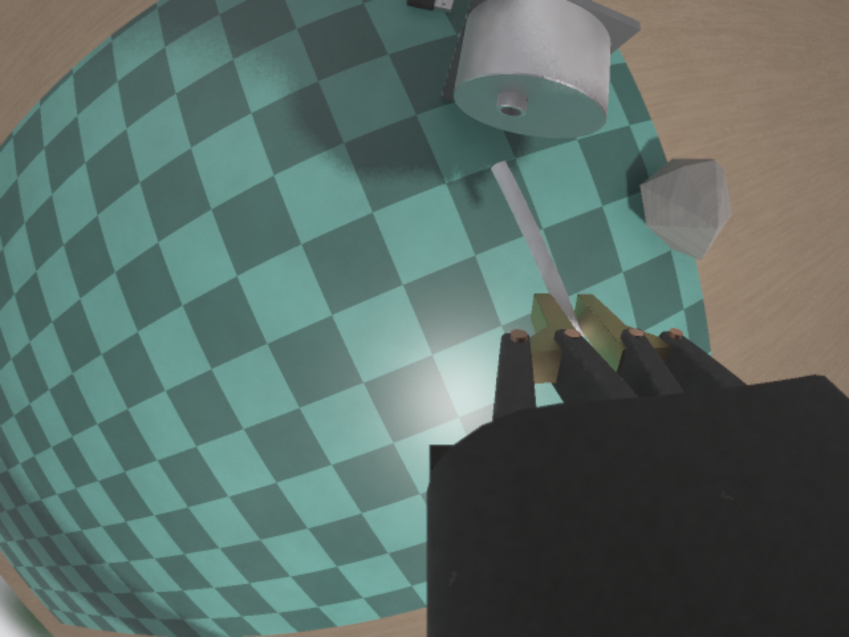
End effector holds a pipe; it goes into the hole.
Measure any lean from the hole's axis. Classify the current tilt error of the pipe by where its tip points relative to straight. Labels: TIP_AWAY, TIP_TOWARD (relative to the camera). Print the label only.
TIP_AWAY
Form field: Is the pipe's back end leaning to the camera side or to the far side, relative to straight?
The back end leans 5° to the camera side.
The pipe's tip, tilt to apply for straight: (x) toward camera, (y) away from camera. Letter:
x
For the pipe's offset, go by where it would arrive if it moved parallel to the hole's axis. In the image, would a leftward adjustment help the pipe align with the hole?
No
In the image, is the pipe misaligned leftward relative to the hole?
Yes
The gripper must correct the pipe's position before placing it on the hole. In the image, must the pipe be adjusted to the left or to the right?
To the right
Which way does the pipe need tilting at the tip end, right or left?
Right
